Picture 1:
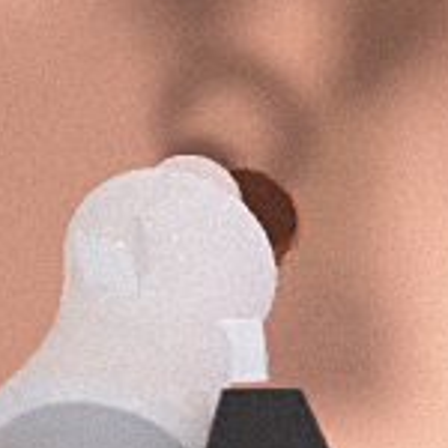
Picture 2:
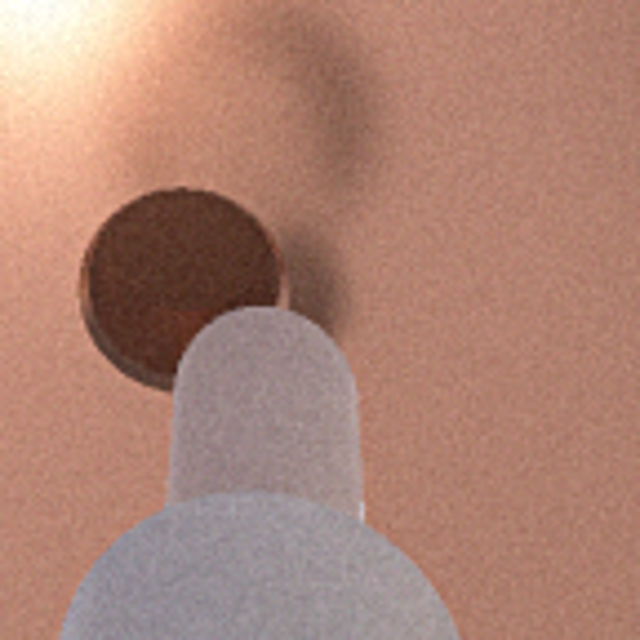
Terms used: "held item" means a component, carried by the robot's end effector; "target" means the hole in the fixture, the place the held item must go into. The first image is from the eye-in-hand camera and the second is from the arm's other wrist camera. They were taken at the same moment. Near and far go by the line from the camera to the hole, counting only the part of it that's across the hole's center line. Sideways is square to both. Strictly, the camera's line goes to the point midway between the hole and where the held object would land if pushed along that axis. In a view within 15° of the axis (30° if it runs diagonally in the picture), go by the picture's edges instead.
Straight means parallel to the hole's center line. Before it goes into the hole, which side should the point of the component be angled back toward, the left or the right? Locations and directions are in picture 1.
It should be angled back toward the right.

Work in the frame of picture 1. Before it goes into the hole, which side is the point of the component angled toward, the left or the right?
It's angled toward the left.

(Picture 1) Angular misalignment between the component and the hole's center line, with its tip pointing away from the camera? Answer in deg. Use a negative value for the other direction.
+1.4

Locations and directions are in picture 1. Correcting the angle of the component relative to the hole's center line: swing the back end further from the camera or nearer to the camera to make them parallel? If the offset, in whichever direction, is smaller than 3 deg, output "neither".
neither

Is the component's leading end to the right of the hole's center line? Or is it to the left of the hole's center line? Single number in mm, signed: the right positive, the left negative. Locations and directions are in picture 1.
-6.4

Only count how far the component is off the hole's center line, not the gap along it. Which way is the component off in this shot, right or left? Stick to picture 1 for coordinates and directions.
It's off to the left.

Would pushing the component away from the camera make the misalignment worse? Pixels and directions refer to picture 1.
No

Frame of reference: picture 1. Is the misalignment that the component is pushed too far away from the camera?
No
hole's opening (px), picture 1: (245, 223)
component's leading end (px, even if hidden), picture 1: (194, 202)
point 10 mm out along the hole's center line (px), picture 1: (233, 258)
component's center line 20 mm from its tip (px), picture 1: (169, 276)
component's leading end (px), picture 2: (266, 390)
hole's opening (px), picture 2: (183, 290)
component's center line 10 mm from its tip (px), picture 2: (264, 538)
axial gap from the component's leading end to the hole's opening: 3.2 mm
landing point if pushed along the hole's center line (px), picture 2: (264, 349)
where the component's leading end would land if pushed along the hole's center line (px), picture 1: (198, 191)
